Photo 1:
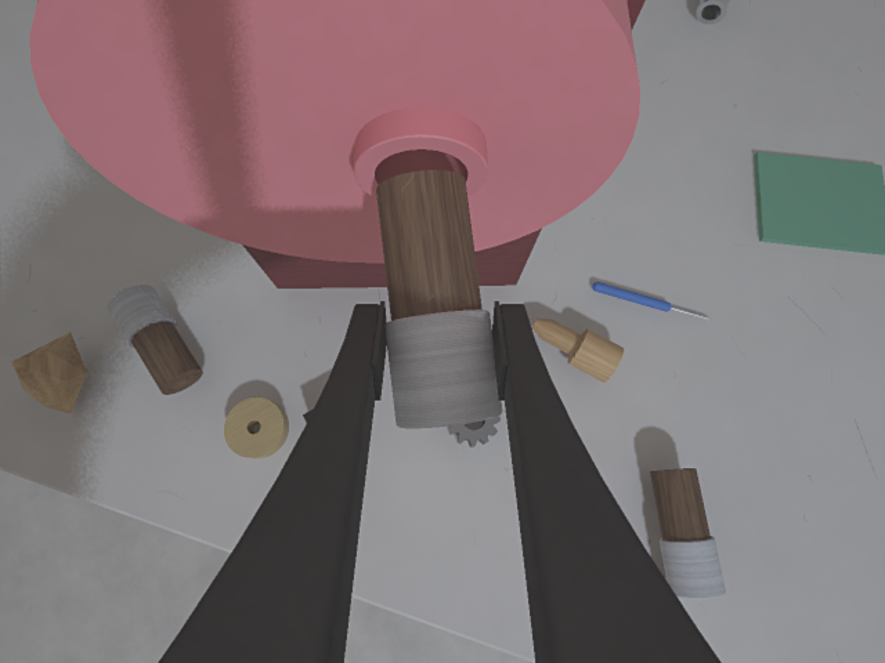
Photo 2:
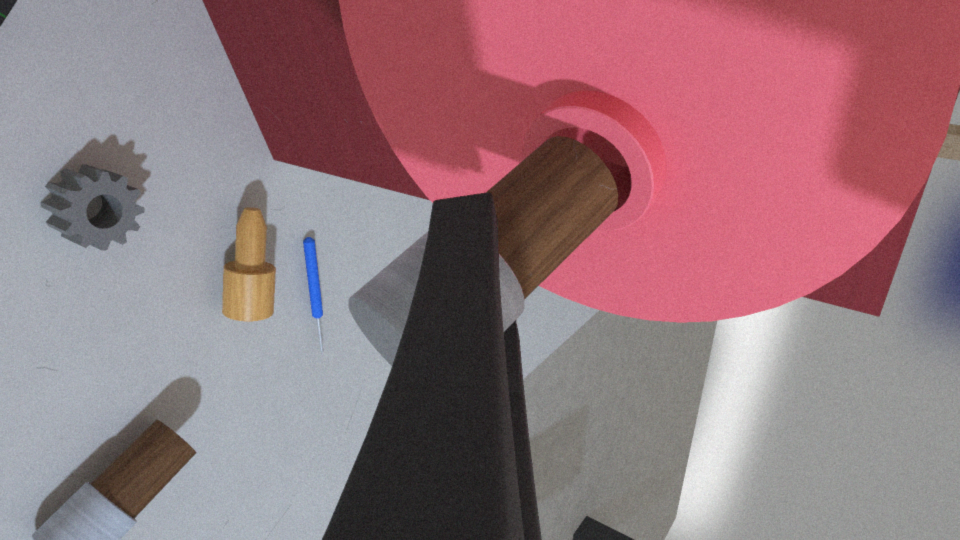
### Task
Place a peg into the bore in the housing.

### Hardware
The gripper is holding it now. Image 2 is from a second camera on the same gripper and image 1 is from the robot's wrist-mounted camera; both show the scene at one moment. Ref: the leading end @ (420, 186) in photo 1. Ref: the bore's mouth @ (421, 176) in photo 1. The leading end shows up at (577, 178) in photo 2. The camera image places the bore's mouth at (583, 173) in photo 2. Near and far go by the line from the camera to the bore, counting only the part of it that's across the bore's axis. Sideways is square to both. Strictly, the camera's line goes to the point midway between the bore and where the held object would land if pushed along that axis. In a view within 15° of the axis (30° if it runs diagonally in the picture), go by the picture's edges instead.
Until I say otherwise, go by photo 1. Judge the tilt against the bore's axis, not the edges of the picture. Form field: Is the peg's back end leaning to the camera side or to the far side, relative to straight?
The back end leans 12° to the far side.

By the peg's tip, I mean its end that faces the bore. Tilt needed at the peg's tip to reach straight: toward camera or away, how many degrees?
Away, 12°

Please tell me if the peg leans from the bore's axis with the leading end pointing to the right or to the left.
left
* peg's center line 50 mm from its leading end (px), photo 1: (442, 365)
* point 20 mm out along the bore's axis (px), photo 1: (422, 242)
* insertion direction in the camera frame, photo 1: [-0.02, -0.96, 0.29]
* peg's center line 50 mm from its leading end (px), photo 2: (439, 305)
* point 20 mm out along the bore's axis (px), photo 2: (546, 217)
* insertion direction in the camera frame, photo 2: [0.54, -0.62, 0.57]
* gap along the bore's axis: 3 mm
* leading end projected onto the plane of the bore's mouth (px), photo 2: (582, 172)
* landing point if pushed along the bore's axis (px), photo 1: (420, 177)
